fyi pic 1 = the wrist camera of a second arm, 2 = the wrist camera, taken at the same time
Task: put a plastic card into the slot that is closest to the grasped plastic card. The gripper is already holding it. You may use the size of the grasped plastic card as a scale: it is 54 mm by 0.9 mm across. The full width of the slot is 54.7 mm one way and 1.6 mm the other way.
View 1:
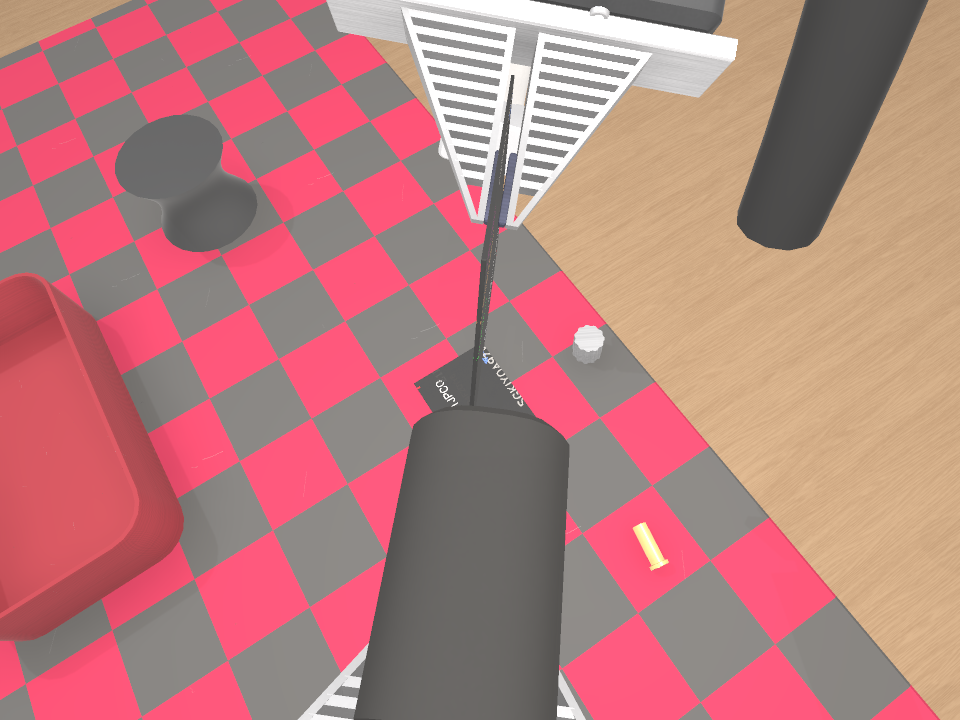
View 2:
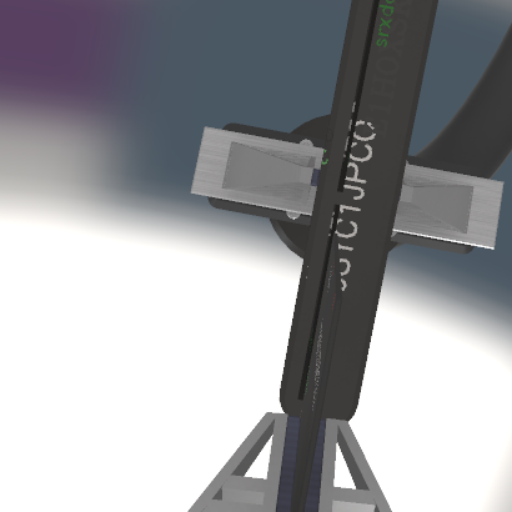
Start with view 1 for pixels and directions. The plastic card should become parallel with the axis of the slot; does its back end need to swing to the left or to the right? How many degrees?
0°
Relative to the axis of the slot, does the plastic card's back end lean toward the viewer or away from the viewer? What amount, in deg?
13° away
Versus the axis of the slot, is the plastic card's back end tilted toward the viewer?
No
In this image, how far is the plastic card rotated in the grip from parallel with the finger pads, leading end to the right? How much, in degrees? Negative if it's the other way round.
0
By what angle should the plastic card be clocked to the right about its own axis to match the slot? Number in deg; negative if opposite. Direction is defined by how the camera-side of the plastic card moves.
0
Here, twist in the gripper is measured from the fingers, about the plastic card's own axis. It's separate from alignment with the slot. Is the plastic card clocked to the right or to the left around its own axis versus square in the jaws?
Left
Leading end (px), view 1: (474, 374)
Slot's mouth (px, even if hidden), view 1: (454, 499)
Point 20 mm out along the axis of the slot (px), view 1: (469, 399)
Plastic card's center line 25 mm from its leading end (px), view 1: (485, 296)
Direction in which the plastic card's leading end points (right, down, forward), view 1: [-0.09, 0.68, -0.72]
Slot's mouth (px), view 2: (318, 303)
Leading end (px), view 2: (314, 349)
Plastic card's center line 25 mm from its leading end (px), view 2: (311, 380)
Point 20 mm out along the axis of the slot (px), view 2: (315, 338)
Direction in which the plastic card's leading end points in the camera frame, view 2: [-0.01, 0.12, 0.99]
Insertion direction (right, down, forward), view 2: [0.02, -0.11, 0.99]
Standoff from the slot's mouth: 2.56 cm
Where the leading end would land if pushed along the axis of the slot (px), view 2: (319, 304)
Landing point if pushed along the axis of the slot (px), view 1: (455, 499)
